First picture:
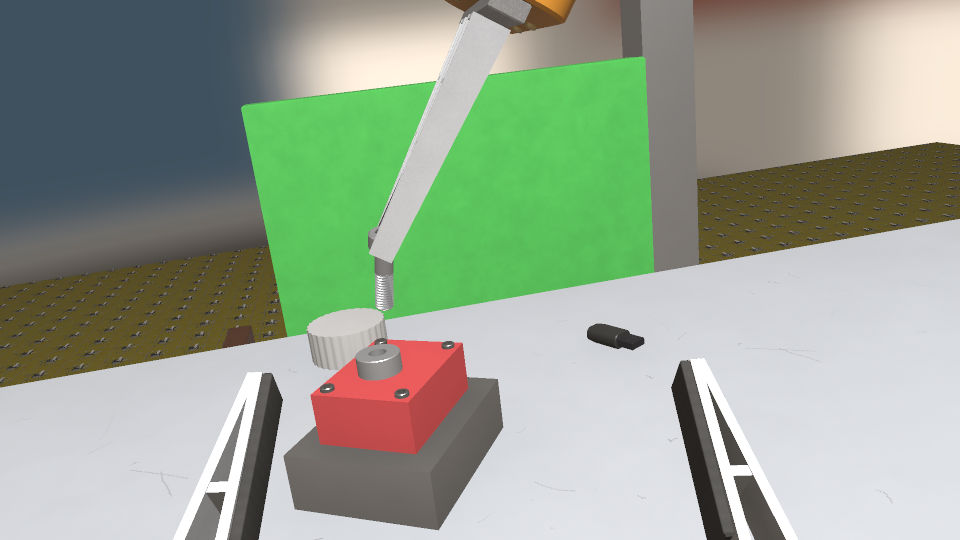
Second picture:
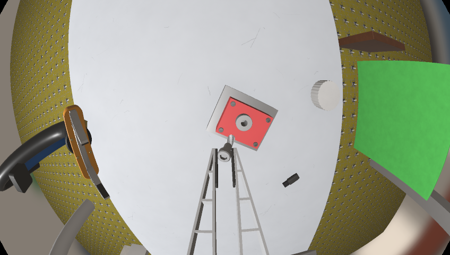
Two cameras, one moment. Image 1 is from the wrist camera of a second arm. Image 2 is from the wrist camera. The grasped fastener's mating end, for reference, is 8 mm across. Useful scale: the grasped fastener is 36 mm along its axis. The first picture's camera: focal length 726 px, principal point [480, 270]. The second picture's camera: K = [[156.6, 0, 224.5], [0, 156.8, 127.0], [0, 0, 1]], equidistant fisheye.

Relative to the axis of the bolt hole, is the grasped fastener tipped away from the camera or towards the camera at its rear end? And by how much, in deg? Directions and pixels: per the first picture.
Towards, 15°

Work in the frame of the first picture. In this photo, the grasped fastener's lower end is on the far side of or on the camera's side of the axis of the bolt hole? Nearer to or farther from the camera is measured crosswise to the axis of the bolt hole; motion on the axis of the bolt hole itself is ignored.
Camera's side

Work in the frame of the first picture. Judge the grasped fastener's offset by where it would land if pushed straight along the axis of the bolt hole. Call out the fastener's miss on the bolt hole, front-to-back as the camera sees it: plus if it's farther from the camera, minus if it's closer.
-18.1 mm

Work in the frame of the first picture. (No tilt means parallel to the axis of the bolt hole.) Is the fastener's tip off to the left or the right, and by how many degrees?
The left, 7°

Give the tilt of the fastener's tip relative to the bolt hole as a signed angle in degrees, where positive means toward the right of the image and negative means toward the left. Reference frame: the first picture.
-7°
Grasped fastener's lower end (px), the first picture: [384, 306]
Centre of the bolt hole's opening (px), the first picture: [377, 352]
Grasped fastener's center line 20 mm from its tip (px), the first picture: [383, 265]
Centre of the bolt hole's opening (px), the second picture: [244, 123]
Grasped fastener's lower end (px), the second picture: [231, 137]
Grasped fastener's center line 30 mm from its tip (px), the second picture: [225, 153]
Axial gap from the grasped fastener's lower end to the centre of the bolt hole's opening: 27.9 mm
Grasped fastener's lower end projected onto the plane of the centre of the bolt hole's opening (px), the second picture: [230, 129]
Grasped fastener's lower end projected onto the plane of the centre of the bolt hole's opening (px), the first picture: [394, 365]
